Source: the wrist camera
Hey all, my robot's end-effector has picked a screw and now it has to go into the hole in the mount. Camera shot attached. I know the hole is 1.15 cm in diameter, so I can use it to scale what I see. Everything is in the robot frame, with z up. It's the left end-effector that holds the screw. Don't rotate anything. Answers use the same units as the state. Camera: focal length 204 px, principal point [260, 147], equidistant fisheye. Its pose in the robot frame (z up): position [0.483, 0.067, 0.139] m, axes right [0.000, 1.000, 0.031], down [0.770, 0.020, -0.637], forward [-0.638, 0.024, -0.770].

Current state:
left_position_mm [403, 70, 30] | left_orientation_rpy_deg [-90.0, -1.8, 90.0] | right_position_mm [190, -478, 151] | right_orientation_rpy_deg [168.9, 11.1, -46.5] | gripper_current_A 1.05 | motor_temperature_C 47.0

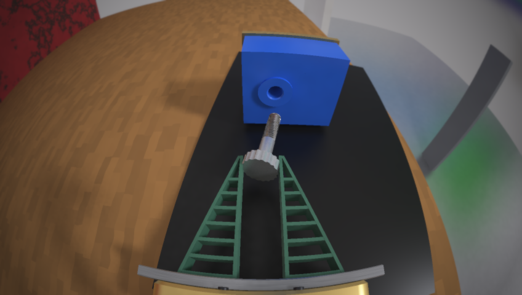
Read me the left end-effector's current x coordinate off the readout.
403 mm

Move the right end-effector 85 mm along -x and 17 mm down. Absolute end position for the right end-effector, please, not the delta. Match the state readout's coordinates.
[105, -478, 134]
